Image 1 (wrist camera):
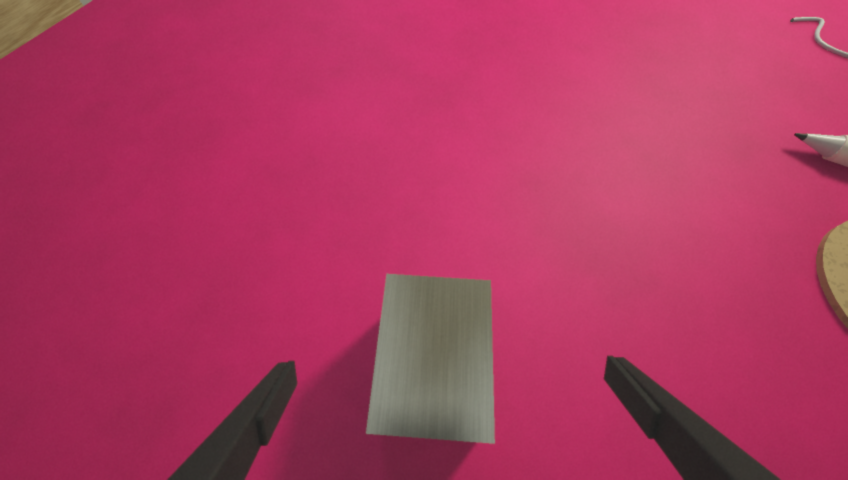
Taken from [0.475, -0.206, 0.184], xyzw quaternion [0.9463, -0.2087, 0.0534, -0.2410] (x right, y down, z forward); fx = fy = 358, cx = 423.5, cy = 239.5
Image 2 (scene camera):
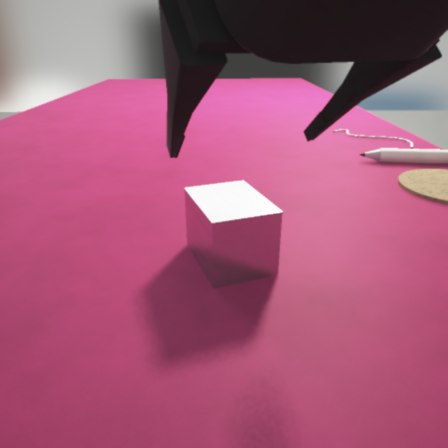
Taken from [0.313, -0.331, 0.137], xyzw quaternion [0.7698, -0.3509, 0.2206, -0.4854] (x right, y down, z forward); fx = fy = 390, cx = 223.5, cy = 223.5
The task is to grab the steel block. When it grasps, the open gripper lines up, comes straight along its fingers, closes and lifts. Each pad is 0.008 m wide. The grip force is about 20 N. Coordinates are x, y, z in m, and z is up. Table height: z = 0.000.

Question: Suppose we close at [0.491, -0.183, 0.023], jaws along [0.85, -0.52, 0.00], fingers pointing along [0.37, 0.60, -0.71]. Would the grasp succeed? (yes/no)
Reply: yes
